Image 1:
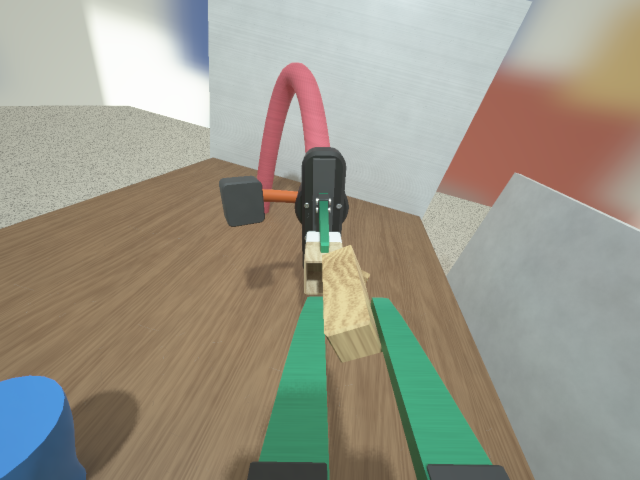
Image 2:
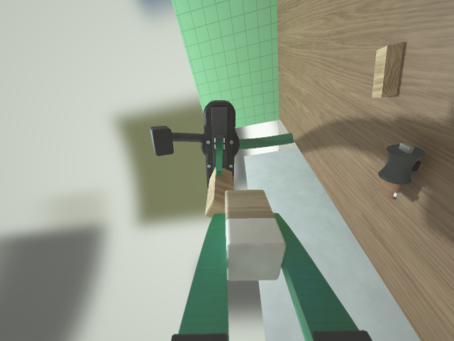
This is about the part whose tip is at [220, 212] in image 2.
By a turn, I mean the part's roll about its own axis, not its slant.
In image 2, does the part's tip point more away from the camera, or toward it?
toward

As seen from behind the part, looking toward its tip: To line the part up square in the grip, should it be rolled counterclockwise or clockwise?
clockwise

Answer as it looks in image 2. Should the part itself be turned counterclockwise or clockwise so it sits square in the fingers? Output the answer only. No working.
counterclockwise

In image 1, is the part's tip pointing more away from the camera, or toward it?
away

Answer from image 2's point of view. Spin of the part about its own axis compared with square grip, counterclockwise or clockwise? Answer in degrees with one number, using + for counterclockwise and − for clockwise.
-24
